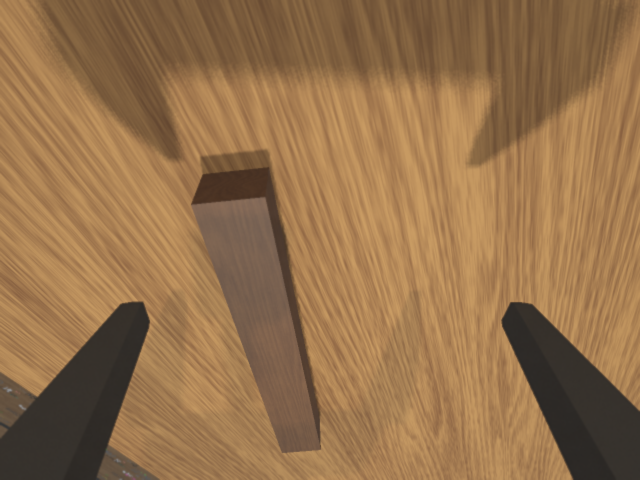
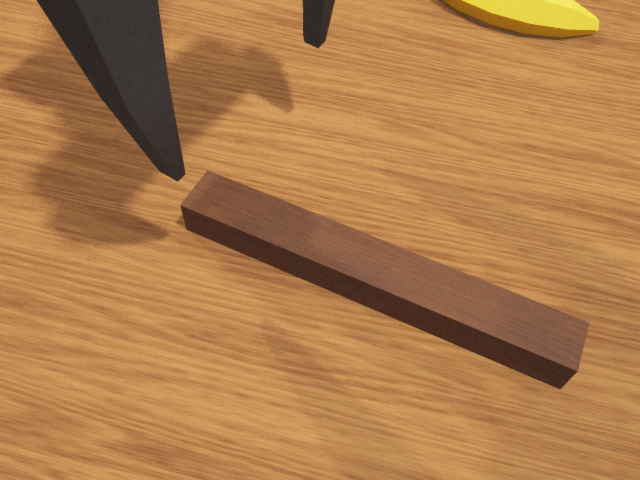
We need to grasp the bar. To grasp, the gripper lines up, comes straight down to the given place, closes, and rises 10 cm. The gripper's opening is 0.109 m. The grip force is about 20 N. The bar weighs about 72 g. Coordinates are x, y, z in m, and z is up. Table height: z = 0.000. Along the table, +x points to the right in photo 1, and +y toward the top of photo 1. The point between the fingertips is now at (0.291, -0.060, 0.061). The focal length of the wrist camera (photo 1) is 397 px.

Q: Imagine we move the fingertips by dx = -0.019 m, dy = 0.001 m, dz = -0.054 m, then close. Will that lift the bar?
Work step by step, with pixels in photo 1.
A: Open fingertips: (140, 206) and (409, 210)
Their height above the table: 0.007 m
Way in: clear.
The fingers overlap it by 0.015 m from their tips.
Width at the pads: 0.027 m
Once gripped, the pads press on it head-on.
Weight: about 72 g
Center of mass: (277, 348), 0.089 m horizontally from the middle of where it's gripped
The pads can hold that.
Answer: Yes.

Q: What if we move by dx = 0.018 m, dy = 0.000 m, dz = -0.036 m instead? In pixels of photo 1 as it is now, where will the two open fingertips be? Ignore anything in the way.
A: (225, 234) and (514, 237)

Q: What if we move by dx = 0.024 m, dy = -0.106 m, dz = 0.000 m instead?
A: (261, 460) and (489, 455)

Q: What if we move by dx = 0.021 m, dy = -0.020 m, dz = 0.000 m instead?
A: (226, 349) and (548, 347)
